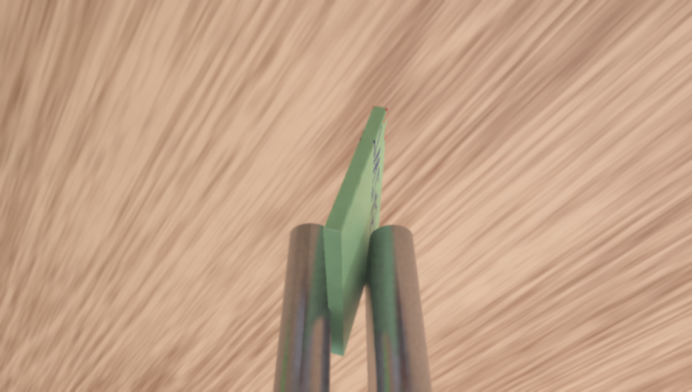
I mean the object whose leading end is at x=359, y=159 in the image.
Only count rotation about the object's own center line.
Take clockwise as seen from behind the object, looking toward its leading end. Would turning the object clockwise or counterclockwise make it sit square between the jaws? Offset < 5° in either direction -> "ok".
Clockwise
